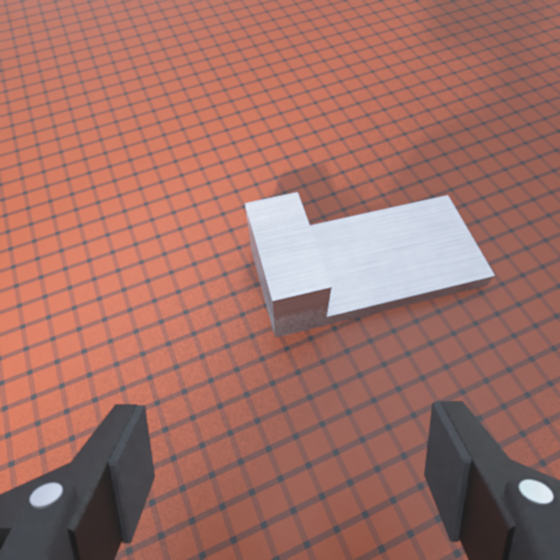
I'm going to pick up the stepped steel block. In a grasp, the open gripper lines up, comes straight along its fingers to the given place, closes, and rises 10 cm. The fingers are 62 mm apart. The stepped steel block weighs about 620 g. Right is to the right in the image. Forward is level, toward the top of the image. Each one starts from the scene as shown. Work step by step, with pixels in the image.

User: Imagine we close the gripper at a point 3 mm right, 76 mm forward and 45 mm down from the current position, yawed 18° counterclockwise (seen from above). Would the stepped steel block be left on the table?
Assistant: Open fingertips: [217, 283] and [365, 240]
Their height above the table: 37 mm
Way in: clear.
The fingers overlap it by 10 mm from their tips.
Width at the pads: 24 mm
Once gripped, the pads press on it about 5° from head-on.
Weight: about 620 g
Center of mass: [337, 261]
The pads can hold that.
Answer: No

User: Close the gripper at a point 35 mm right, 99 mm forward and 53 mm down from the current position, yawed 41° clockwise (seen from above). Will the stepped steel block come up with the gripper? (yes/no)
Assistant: Open fingertips: [311, 191] and [428, 264]
Their height above the table: 29 mm
Way in: a finger hits the stepped steel block at [265, 205].
Answer: no

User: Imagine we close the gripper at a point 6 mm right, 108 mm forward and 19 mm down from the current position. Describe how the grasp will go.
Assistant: Open fingertips: [220, 154] and [382, 152]
Their height above the table: 63 mm
Way in: clear.
Between the pads: nothing. They close 25 mm to the side of it.
Answer: The fingers miss it, and close on air.

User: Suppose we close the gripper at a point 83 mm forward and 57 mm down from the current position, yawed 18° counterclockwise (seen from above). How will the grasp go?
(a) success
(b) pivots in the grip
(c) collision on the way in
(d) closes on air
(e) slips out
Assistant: Open fingertips: [216, 284] and [353, 245]
Their height above the table: 24 mm
Way in: clear.
The fingers overlap it by 24 mm from their tips.
Width at the pads: 24 mm
Once gripped, the pads press on it head-on.
Weight: about 620 g
Center of mass: [337, 261]
The pads can hold that.
Answer: a

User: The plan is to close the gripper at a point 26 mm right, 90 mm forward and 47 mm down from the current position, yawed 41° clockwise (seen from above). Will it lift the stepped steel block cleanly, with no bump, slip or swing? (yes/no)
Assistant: Open fingertips: [292, 199] and [414, 277]
Their height above the table: 35 mm
Way in: a finger hits the stepped steel block at [256, 213].
Answer: no
